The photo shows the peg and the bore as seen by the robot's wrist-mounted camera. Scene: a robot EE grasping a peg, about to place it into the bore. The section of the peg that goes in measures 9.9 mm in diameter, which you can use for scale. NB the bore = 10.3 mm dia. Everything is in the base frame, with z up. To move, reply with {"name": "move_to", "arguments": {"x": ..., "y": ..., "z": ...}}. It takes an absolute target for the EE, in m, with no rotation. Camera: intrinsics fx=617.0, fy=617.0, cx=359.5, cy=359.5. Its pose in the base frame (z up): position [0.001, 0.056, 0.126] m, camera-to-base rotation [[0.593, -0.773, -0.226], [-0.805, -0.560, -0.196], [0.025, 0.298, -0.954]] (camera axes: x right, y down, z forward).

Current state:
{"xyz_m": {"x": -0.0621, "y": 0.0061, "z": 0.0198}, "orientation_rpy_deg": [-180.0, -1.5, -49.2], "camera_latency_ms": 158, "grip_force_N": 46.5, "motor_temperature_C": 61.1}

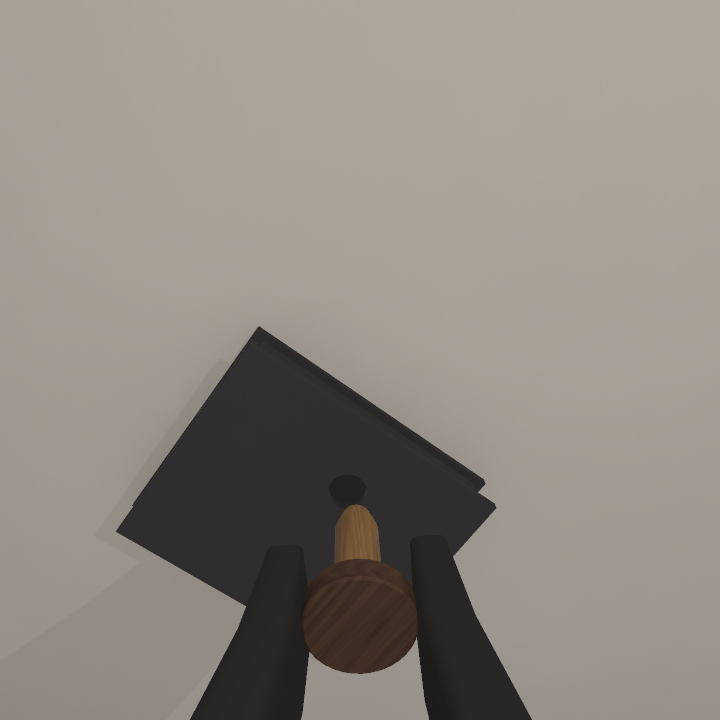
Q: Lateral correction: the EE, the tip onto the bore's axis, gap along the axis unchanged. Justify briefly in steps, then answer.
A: Now at {"x": -0.0621, "y": 0.0061, "z": 0.0198}
Move by {"x": -0.0030, "y": 0.0003, "z": 0.0000}
x: -0.0621 - 0.0030 = -0.0651
y: 0.0061 + 0.0003 = 0.0064
z: 0.0198 + 0.0000 = 0.0198
Answer: {"name": "move_to", "arguments": {"x": -0.0651, "y": 0.0064, "z": 0.0198}}
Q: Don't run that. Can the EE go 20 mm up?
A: {"name": "move_to", "arguments": {"x": -0.0621, "y": 0.0061, "z": 0.0398}}
